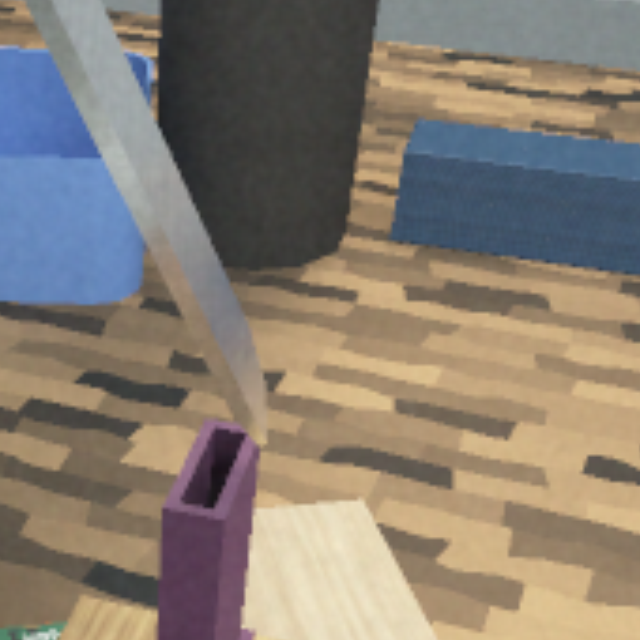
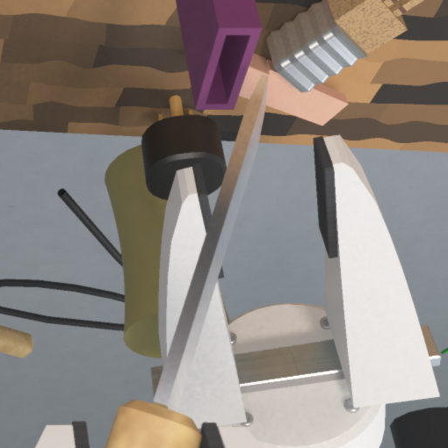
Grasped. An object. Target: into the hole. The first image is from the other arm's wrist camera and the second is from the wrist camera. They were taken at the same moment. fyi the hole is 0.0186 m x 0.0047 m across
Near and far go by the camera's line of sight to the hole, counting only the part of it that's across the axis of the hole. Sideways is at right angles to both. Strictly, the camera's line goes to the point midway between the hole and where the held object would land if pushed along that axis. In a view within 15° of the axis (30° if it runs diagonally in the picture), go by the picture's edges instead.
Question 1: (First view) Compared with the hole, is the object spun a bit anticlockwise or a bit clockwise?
anticlockwise

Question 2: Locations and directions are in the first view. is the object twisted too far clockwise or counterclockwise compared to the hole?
counterclockwise

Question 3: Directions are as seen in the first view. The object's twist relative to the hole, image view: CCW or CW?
CCW

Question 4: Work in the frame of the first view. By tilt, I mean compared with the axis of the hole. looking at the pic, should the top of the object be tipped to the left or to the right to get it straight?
right

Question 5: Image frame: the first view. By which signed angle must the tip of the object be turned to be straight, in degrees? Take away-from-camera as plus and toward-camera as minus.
-13°

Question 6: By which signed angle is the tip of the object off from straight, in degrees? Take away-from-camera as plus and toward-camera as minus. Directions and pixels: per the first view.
+13°

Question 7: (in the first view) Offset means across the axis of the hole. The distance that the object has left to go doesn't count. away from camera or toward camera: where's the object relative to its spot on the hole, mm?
away from camera, 1.3 mm

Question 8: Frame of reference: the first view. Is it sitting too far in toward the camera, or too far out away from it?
Too far out away from it

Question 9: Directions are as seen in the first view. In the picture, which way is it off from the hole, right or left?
right

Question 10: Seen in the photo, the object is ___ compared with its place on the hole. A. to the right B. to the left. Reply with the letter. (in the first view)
A

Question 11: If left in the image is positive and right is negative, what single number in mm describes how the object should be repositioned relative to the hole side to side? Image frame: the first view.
+5.7 mm
